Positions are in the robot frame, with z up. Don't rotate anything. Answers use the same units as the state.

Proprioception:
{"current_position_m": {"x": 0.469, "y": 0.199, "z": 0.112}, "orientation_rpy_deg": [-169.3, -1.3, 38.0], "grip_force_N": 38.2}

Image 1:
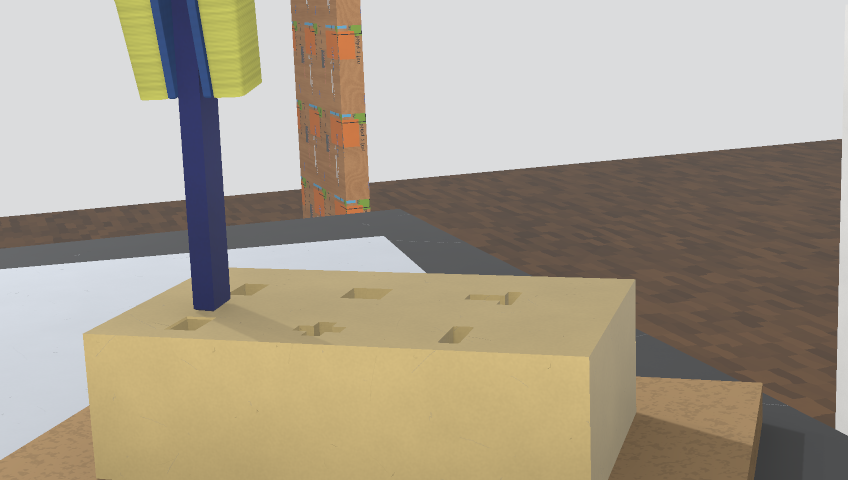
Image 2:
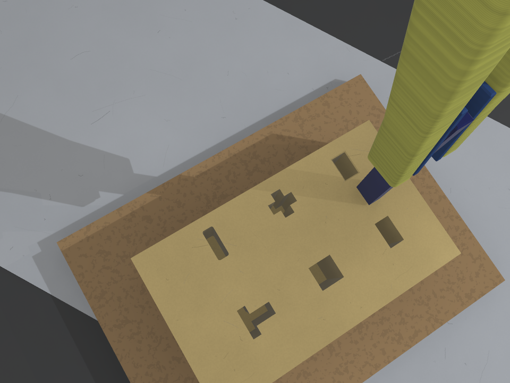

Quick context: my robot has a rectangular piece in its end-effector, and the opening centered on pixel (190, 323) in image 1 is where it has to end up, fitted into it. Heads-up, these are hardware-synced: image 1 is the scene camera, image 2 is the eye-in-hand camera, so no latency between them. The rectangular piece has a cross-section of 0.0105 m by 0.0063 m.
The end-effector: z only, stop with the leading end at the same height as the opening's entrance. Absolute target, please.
{"x": 0.469, "y": 0.199, "z": 0.111}
